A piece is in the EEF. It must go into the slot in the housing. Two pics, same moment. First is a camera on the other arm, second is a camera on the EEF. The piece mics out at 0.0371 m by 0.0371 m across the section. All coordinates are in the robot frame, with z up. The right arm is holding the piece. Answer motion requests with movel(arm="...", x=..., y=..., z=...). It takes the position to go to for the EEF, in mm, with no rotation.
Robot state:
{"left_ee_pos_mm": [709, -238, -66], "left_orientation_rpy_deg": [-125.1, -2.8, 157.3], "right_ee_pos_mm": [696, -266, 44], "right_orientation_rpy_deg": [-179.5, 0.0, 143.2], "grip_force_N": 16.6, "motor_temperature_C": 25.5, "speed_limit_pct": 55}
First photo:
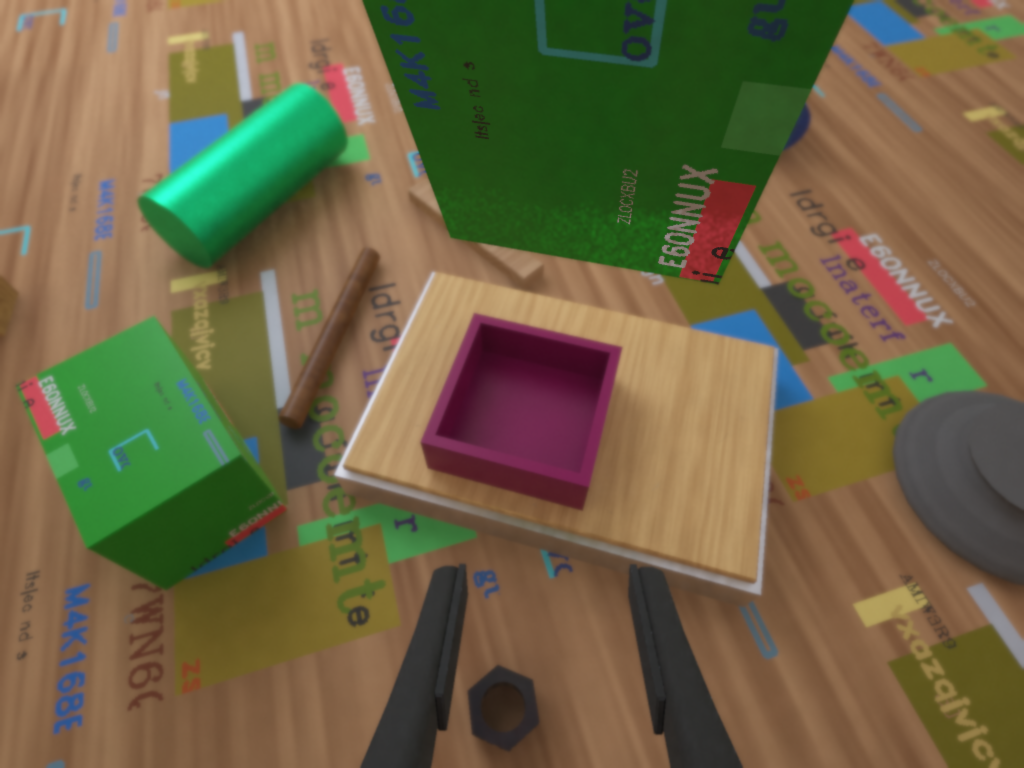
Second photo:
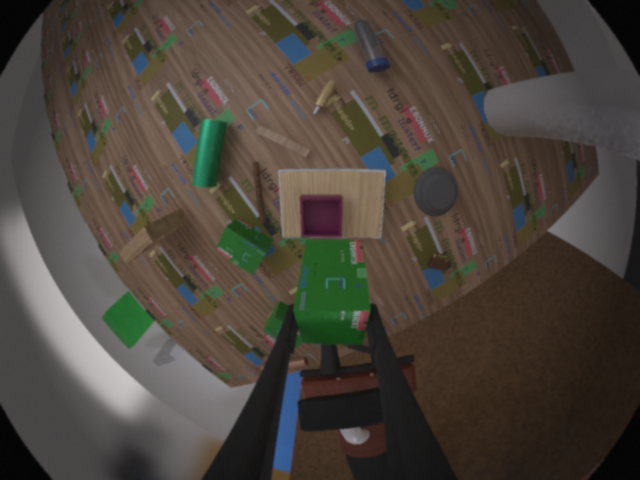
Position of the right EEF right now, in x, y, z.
[696, -266, 44]

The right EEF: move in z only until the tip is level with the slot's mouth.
movel(arm="right", x=696, y=-266, z=-39)

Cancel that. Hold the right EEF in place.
movel(arm="right", x=696, y=-266, z=44)
